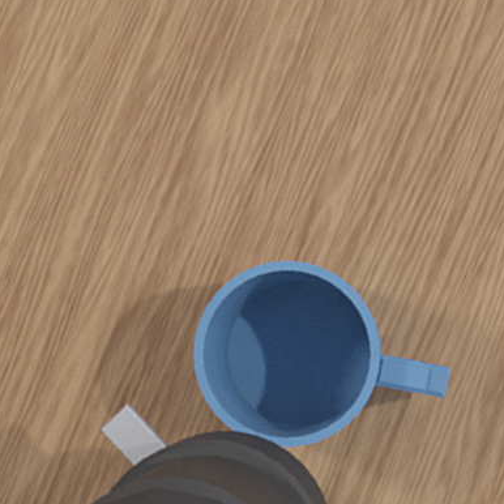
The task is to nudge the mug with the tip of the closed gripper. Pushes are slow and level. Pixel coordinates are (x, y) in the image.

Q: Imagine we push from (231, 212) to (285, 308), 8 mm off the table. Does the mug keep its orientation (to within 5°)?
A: Yes
